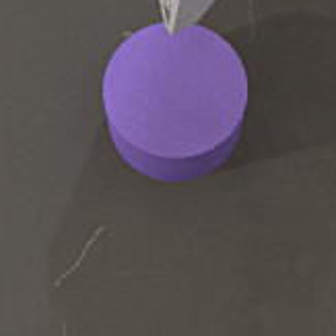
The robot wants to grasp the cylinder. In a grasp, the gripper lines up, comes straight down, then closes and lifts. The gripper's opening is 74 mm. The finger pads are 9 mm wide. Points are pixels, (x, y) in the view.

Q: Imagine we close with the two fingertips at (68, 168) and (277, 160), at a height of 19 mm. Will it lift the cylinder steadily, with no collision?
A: No.
